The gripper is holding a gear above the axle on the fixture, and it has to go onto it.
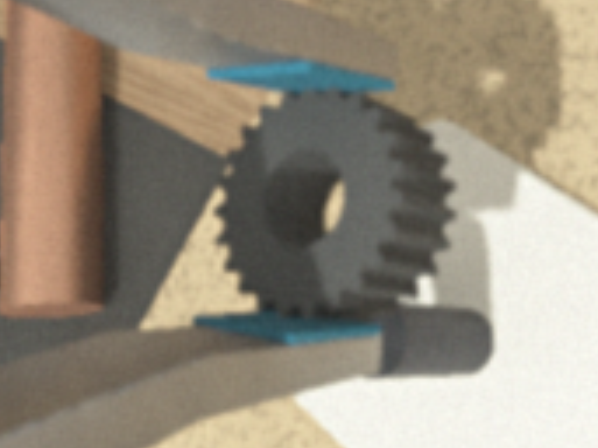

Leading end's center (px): (363, 213)
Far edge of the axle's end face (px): (341, 333)
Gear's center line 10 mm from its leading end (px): (320, 202)
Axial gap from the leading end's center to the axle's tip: 10.8 mm
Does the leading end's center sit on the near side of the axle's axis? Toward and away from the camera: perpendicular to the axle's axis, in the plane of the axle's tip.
Yes
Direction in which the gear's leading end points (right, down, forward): [0.44, 0.16, 0.88]
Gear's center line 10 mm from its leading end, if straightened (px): (320, 203)
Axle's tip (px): (373, 339)
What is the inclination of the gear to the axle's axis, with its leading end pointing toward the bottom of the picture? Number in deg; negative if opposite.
0
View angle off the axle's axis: 35°
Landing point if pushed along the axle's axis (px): (402, 223)
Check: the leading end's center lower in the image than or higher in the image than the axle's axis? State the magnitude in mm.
19.0 mm higher
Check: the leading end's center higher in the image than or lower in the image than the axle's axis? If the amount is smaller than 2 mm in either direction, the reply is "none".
Higher
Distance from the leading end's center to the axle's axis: 19.2 mm
